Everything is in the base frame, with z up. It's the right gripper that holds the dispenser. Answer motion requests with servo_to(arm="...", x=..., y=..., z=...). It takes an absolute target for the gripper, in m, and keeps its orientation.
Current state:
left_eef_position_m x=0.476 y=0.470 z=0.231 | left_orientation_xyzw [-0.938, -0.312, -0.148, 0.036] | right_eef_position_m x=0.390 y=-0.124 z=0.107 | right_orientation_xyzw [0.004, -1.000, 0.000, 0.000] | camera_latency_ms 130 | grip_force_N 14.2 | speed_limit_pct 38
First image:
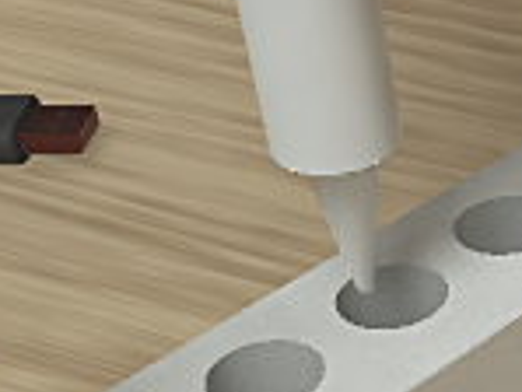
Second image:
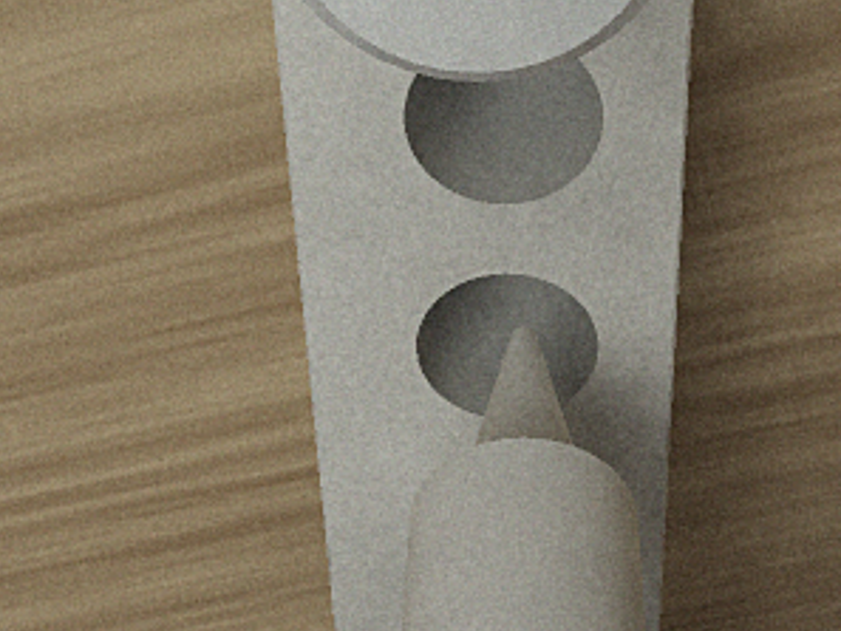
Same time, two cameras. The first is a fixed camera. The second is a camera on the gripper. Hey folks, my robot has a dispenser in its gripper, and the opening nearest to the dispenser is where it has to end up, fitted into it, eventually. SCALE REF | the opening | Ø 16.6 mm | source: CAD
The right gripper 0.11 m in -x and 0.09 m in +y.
servo_to(arm="right", x=0.280, y=-0.034, z=0.107)
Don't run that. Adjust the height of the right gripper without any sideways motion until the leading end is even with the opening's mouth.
servo_to(arm="right", x=0.390, y=-0.124, z=0.104)
